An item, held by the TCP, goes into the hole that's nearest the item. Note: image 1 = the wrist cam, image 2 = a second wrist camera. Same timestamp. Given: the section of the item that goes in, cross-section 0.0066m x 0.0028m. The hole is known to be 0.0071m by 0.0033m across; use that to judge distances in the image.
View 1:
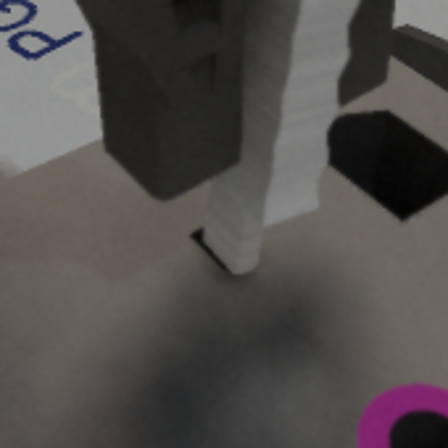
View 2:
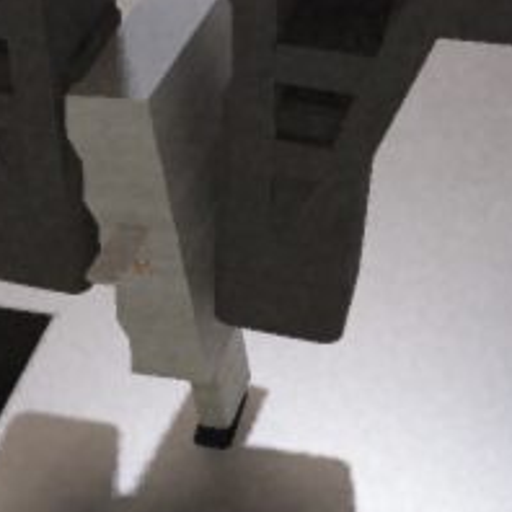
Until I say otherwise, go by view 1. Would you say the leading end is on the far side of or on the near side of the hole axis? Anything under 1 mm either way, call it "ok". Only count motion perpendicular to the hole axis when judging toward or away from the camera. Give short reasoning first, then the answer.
View 1: leading end at (229, 253), hole at (220, 247)
View 2: leading end at (225, 400), hole at (220, 416)
Let g be the gap along the axis, d the offset away from view 1's camera, and s the offset to the right in view 1
s ≈ 1.0 mm
In view 1 it looks -0.6 mm out along the axis: 0.71 g + 0.71 d = -0.6
In view 2 it looks 1.4 mm out along the axis: 0.69 g - 0.41 d + 0.59 s = 1.4
Solving: g = 0.4 mm, d = -1.3 mm
Answer: Near side
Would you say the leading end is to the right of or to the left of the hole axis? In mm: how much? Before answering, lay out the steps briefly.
Leading end at (229, 253), hole at (220, 247)
Gap along the axis ≈ 0.4 mm
Pushed straight in, it lands at (229, 256)
Its miss has a component of 9.4 px right
Scale that way ≈ 9.69 px/mm
Offset = 9.4 / 9.69 = 1.0 mm
Answer: 1.0 mm right
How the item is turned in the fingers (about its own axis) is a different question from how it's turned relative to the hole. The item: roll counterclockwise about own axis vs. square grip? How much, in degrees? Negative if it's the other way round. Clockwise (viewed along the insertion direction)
-5
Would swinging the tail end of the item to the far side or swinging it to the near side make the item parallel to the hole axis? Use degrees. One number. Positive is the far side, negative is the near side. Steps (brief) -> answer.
If it were straight, the item would be seen about 45° from end-on
It's seen about 51° from end-on
Its tail end leans 51 - 45 = 6° to the far side, so its leading end points to the near side
Answer: -6
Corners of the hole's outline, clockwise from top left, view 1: (187, 234), (212, 221), (254, 260), (228, 274)
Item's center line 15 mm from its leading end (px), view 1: (248, 131)
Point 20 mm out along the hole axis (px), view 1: (226, 92)
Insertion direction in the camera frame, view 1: [-0.07, 0.84, 0.54]
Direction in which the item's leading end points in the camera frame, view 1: [-0.15, 0.88, 0.44]
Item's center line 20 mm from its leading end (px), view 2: (185, 211)
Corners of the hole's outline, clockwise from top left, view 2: (212, 383), (249, 390), (229, 451), (190, 444)
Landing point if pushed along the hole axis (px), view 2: (225, 403)
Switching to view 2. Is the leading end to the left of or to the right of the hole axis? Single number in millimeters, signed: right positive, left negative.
0.5
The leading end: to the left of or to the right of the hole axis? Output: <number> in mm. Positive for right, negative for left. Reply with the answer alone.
0.5
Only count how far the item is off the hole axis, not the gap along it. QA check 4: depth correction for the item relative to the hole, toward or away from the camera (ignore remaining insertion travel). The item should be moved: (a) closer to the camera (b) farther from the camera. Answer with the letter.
a
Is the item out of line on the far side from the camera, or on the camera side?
On the far side from the camera, 1.5 mm.
